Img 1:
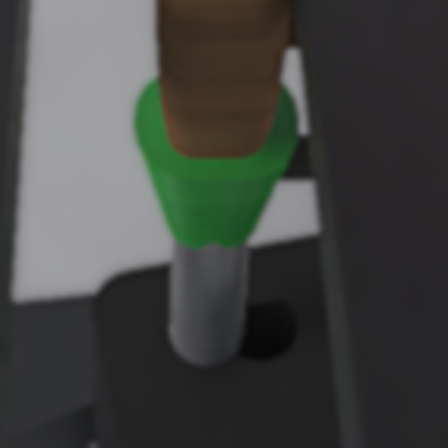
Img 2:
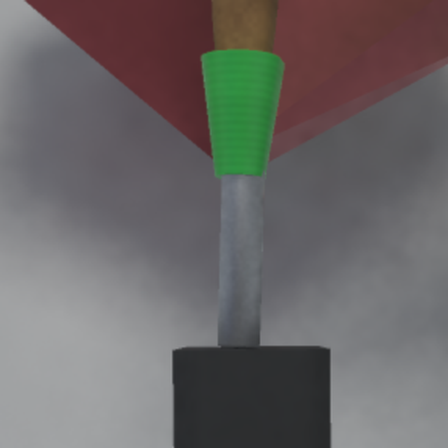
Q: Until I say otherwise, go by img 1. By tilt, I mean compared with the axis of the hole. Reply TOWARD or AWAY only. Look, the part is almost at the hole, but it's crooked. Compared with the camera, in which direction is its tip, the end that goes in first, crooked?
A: AWAY
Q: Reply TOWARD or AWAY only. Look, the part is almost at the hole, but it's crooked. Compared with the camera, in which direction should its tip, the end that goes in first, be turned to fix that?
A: TOWARD
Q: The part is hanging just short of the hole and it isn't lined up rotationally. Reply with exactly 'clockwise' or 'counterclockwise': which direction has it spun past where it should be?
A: clockwise
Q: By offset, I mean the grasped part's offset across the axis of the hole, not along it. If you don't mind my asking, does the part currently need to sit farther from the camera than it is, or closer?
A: farther
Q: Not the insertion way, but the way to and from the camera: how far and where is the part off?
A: 0.9 mm too close to the camera
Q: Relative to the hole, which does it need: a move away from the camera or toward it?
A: away
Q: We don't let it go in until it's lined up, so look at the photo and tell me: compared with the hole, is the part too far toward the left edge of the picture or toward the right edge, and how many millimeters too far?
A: Toward the left edge, 3.2 mm
